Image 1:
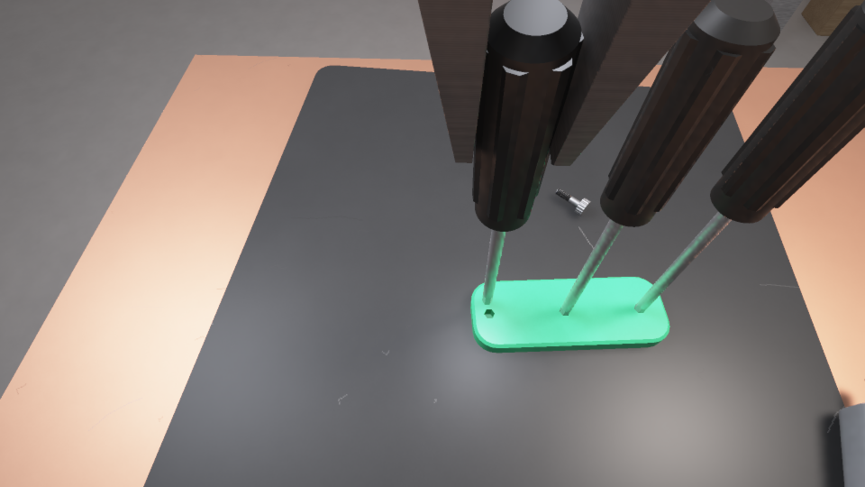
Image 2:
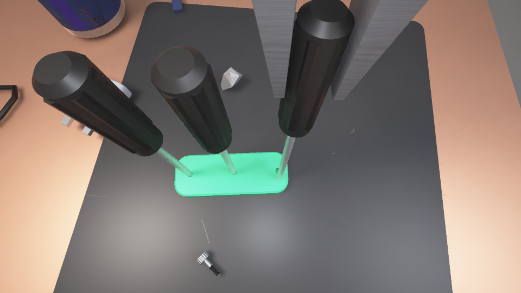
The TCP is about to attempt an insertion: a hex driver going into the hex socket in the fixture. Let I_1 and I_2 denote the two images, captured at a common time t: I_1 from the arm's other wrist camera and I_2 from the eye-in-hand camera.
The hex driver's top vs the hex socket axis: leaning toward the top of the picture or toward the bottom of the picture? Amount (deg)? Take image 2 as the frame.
7° up

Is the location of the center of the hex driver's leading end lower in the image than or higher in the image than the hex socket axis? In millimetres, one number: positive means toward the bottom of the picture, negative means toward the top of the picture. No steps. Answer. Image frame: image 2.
+6

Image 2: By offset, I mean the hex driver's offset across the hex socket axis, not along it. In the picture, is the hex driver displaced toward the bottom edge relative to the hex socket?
Yes

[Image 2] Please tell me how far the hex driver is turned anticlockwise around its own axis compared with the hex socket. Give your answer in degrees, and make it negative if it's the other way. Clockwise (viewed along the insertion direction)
-5

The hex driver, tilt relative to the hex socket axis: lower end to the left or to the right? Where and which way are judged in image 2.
left

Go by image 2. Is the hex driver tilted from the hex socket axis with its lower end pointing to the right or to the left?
left
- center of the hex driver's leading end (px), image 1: (487, 300)
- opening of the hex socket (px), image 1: (489, 313)
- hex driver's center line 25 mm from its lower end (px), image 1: (490, 281)
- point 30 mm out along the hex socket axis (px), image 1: (496, 284)
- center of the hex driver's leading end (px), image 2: (279, 177)
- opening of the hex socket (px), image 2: (278, 170)
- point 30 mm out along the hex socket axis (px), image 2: (279, 161)
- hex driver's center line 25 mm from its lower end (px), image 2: (282, 166)
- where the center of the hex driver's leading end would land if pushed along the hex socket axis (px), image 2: (279, 177)
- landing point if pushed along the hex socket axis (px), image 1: (486, 302)
